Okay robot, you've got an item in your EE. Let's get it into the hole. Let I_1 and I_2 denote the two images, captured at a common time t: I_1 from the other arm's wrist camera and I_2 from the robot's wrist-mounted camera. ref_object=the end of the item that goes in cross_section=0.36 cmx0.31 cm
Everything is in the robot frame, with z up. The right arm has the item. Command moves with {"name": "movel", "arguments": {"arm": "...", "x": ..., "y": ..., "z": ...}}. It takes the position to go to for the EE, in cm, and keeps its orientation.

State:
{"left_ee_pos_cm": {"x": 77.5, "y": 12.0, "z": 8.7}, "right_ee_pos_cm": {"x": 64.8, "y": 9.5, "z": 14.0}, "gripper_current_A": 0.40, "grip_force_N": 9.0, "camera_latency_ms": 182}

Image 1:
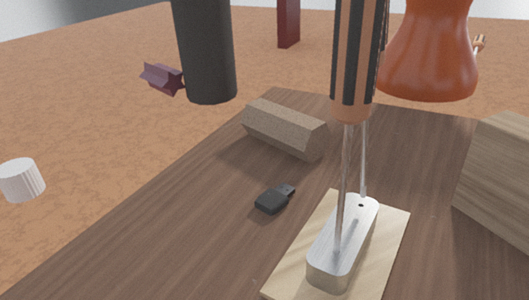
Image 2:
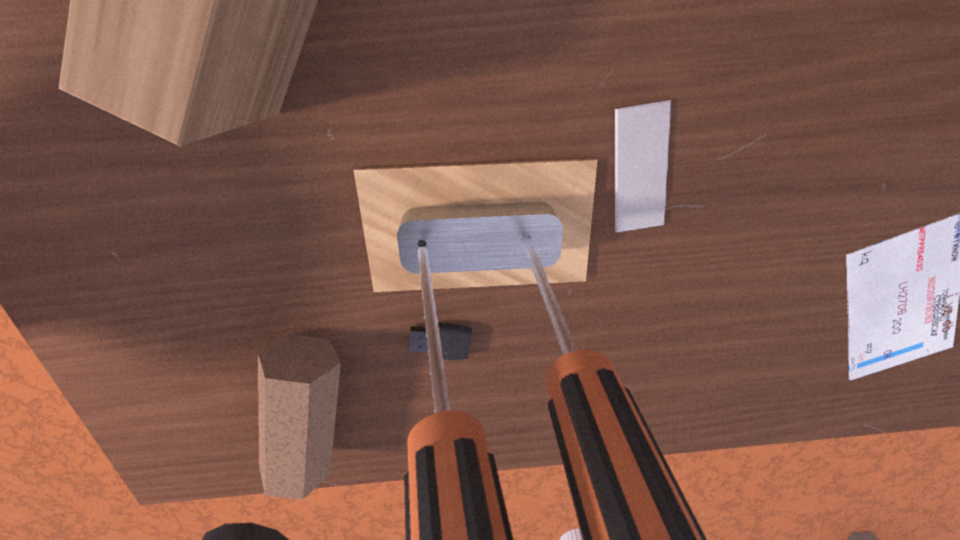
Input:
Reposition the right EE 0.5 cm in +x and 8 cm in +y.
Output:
{"name": "movel", "arguments": {"arm": "right", "x": 65.3, "y": 17.5, "z": 14.0}}
